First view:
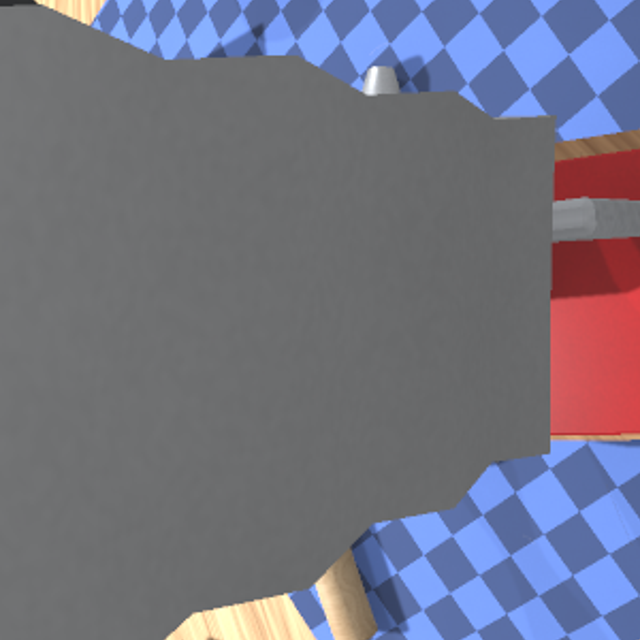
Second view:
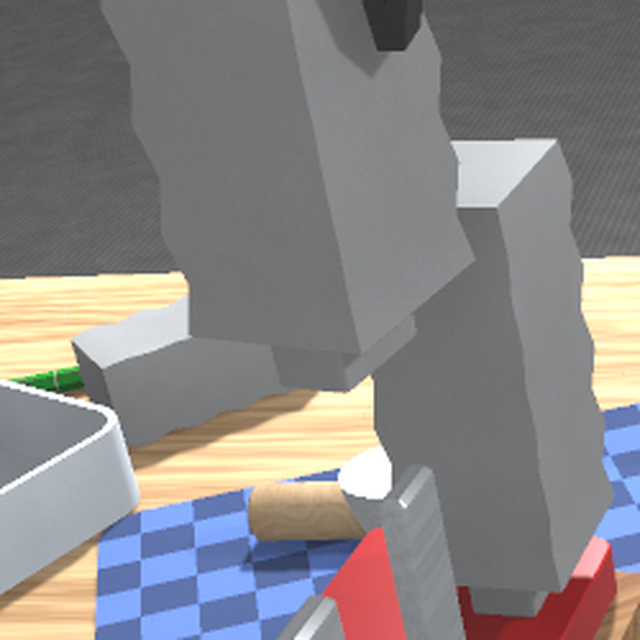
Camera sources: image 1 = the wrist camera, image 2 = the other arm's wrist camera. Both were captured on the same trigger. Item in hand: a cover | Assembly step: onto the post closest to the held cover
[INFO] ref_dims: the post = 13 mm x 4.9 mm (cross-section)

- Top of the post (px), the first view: (544,221)
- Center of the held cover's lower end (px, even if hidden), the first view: (456,270)
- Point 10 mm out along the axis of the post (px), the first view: (505,221)
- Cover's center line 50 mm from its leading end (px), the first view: (12,323)
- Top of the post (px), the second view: (404,481)
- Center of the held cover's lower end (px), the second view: (349,360)
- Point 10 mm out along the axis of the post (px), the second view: (392,425)
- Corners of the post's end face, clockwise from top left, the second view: (410,464), (424,465), (398,499), (383,499)
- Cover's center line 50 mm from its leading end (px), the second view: (278,29)
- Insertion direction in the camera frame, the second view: [0.10, 0.86, 0.50]
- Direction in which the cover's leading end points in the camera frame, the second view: [0.10, 0.86, 0.50]
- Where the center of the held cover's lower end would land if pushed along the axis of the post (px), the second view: (375,479)
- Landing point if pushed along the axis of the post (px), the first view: (546,260)
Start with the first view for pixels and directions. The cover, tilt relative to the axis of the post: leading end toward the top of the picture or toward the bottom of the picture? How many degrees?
0°
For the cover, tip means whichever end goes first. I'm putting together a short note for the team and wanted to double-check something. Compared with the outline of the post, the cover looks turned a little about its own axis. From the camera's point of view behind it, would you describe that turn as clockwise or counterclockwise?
Clockwise
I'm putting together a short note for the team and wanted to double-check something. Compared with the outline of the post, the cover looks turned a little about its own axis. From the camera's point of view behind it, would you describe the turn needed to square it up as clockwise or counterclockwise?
Counterclockwise
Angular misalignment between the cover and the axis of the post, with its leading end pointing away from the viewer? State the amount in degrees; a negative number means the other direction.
0
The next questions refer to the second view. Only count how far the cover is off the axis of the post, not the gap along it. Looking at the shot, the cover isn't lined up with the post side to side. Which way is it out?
Left
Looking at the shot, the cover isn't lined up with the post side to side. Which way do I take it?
Right
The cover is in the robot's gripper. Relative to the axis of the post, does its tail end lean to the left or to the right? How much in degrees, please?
0°
